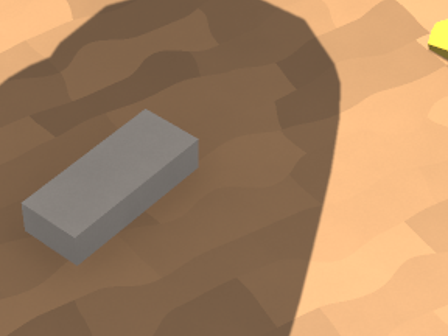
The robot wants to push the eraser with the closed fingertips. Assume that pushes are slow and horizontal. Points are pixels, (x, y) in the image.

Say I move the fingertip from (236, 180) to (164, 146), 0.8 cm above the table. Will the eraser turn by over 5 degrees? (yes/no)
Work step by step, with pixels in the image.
In the image, it goes mostly left.
The center of mass is at (112, 184).
The push's line passes above the center of mass.
Pushing left, above the center of mass, turns it counterclockwise.
Answer: yes
